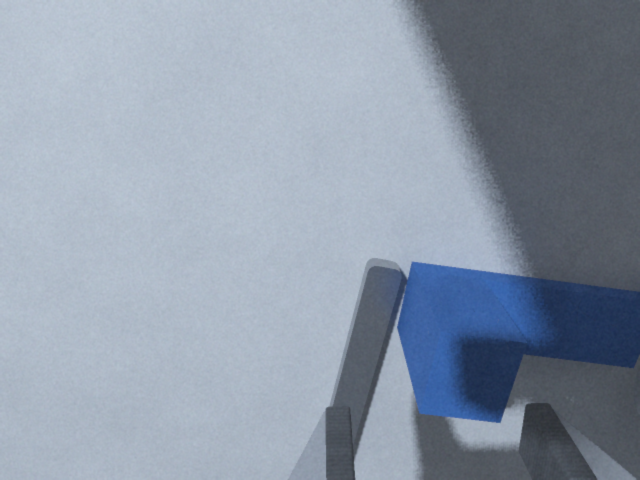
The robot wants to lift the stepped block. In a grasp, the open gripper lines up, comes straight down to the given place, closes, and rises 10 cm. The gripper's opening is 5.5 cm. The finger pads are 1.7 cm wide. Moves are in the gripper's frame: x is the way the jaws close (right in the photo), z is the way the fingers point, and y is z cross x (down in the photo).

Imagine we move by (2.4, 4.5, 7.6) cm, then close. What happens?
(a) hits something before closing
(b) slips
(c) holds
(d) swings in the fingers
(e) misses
e

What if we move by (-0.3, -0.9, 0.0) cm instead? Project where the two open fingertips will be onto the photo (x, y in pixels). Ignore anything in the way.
(340, 408) and (514, 406)

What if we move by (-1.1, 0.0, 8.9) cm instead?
(319, 301) and (431, 298)

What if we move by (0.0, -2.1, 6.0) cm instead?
(343, 288) and (474, 285)

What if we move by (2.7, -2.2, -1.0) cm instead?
(443, 393) and (636, 390)

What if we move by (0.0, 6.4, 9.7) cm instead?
(342, 396) and (442, 395)

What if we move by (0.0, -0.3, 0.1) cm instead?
(350, 421) and (520, 418)

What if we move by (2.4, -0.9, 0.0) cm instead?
(426, 406) and (602, 404)

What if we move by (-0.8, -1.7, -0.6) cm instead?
(324, 399) and (508, 396)
